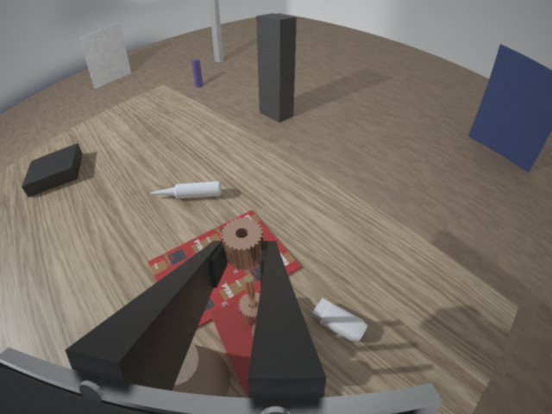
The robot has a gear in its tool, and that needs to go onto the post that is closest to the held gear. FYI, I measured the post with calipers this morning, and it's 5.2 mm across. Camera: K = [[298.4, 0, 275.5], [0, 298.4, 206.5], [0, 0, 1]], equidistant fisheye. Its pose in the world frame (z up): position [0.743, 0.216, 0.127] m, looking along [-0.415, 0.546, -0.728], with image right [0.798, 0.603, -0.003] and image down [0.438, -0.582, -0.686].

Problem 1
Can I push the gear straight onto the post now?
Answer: Yes. It's lined up and straight, so guide it straight on.
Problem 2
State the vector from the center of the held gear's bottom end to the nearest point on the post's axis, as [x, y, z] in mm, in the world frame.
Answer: [0.0, 0.0, 0.0]
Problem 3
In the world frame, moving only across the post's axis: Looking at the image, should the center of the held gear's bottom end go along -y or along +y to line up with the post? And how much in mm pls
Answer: 0 mm
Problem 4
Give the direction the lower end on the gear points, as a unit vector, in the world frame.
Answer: [0.00, 0.00, -1.00]
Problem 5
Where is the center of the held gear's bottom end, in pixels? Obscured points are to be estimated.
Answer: (245, 254)
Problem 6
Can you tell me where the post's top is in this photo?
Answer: (248, 278)
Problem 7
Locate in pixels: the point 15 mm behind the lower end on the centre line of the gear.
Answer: (242, 237)
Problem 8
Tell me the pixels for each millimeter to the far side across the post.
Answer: 1.4
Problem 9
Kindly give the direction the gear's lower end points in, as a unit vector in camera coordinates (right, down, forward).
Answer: [0.00, 0.68, 0.73]
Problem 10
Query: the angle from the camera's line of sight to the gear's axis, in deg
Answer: 34.3°
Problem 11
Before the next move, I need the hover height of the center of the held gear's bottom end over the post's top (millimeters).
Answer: 26 mm
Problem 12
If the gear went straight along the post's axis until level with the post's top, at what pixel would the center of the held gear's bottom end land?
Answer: (248, 278)
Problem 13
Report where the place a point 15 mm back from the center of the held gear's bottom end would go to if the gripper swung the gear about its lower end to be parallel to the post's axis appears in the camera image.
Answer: (242, 237)
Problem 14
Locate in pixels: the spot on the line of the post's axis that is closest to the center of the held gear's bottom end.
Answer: (244, 254)
